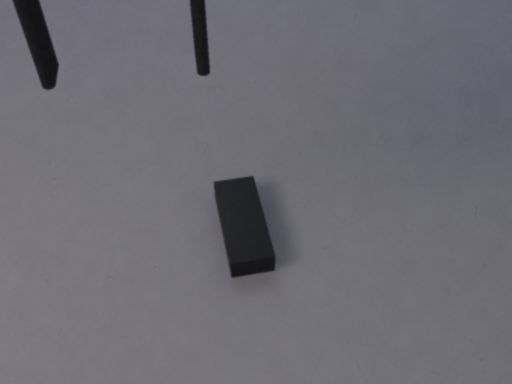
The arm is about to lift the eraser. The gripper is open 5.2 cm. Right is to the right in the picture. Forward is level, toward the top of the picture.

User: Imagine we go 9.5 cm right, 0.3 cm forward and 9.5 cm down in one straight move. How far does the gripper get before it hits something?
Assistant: All the way
